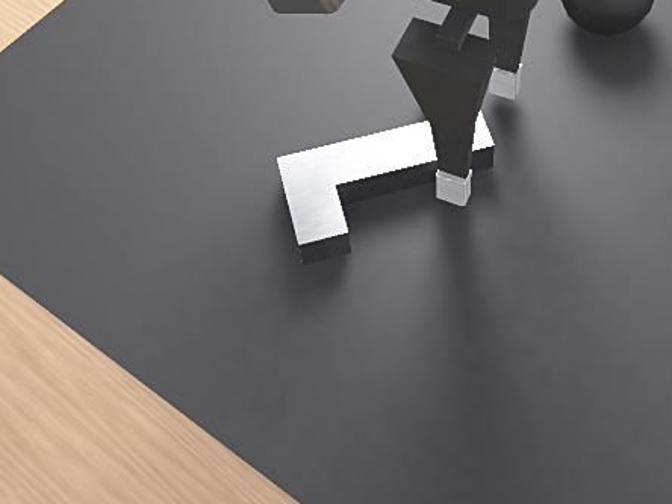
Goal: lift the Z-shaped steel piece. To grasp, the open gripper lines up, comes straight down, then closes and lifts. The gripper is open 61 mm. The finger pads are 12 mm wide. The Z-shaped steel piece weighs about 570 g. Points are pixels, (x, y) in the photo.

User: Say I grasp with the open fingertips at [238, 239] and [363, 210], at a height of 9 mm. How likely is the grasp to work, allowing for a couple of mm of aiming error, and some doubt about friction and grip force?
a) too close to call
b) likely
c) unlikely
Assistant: a
